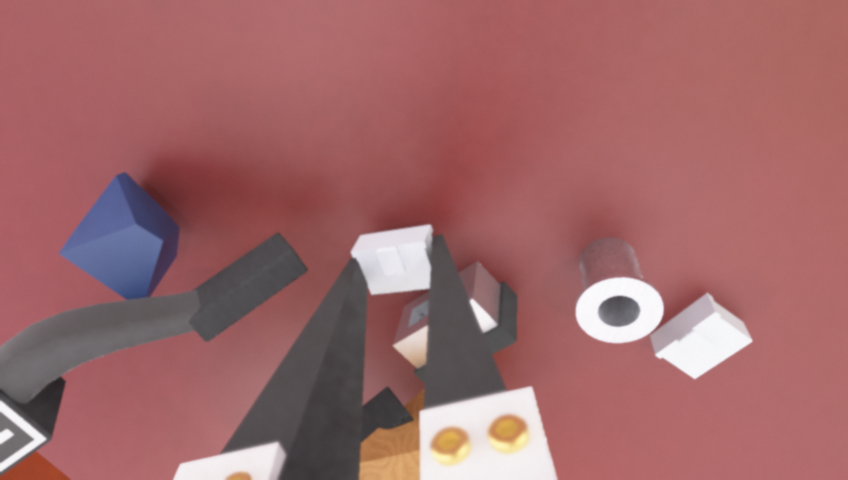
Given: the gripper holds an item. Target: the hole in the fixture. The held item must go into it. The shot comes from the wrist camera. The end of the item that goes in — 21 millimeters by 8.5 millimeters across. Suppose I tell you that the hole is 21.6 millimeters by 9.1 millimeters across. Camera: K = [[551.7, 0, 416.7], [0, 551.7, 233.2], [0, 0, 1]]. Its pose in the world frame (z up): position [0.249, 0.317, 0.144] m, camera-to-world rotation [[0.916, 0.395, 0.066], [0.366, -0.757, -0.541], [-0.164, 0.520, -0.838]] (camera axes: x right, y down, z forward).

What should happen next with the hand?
Tilt the item's tail end 21° toward the bottom of the picture and 14° away from the viewer, pivoting on its leading end. Twist it 3° anticlockwise, as seen from its tail end. Move the item 2 mm toward the top of the picture and 2 mm away from the viewer. Then push it straight in.
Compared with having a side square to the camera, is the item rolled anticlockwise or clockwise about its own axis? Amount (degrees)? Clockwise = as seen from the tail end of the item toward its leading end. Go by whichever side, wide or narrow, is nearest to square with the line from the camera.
clockwise, 25°
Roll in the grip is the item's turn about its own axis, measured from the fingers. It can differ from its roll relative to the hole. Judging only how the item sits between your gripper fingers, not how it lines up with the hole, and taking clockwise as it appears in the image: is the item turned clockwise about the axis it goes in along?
Yes
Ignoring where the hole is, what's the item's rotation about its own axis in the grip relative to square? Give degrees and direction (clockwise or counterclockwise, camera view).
13° clockwise
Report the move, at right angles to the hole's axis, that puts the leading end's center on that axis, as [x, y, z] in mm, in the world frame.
[0.2, 0.4, -2.3]
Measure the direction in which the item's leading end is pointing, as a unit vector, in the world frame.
[0.63, -0.78, 0.01]
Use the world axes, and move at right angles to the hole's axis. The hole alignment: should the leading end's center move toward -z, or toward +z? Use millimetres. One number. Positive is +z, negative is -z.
-2
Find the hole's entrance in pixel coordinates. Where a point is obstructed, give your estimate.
(435, 303)
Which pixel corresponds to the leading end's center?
(407, 283)
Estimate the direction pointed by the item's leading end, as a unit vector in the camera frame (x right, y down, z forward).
[0.29, 0.84, 0.46]
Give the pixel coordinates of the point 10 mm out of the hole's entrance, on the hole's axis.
(413, 281)
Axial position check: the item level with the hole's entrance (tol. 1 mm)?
no
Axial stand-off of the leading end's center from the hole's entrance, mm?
12 mm
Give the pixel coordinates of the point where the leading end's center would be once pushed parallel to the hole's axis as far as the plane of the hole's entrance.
(433, 308)
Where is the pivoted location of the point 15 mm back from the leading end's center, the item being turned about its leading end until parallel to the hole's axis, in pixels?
(373, 249)
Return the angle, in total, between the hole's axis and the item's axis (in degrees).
25°
